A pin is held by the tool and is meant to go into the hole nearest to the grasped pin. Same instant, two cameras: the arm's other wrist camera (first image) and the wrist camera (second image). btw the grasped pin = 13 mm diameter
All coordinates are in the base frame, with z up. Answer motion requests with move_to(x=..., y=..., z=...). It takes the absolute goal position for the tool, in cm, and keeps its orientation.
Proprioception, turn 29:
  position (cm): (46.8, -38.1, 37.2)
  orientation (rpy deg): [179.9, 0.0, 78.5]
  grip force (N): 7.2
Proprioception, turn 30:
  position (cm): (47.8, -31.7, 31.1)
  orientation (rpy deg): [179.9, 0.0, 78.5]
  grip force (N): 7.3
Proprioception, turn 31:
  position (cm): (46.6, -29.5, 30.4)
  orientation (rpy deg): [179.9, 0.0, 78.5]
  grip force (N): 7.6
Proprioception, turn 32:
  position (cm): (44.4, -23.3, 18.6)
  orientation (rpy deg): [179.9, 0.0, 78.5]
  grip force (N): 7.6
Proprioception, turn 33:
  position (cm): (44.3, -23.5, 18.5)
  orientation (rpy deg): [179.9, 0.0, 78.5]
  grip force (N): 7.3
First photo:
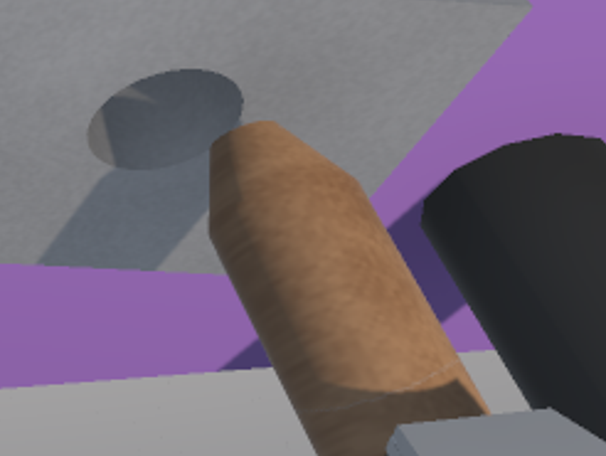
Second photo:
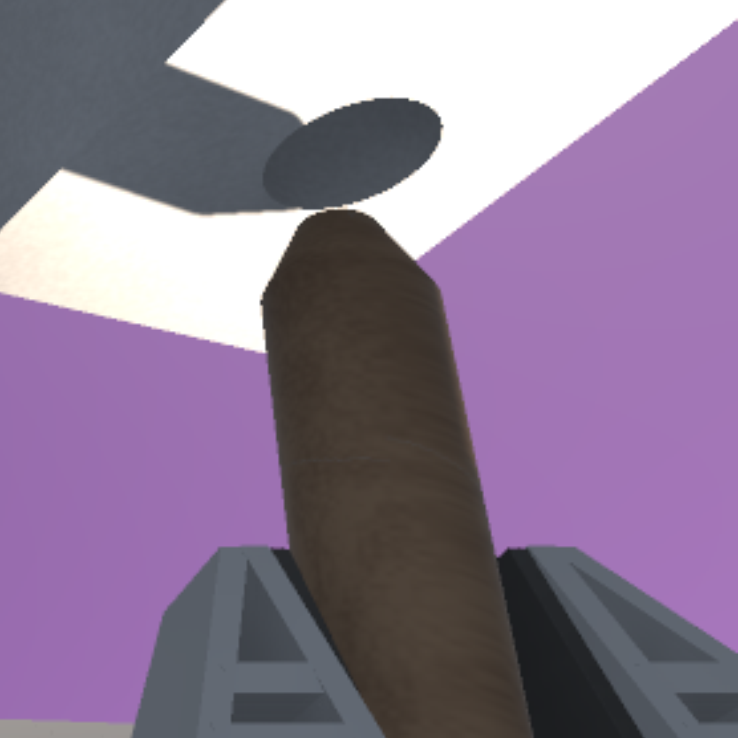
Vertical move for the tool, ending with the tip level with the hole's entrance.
move_to(x=44.3, y=-23.5, z=18.2)
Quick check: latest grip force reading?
7.3 N
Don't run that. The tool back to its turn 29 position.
move_to(x=46.8, y=-38.1, z=37.2)
